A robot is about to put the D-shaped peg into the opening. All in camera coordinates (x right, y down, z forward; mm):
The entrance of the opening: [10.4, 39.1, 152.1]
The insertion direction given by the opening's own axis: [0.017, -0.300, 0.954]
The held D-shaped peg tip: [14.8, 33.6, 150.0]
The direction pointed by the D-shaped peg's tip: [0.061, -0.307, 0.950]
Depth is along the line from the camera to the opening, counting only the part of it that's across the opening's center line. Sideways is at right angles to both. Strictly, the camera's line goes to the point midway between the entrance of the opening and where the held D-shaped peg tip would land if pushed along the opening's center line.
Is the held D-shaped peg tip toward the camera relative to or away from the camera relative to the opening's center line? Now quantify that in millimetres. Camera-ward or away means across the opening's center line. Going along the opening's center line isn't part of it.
Toward, 5.3 mm
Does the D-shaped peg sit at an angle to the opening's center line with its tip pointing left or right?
Right
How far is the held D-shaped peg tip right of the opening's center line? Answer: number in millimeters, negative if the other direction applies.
5.0
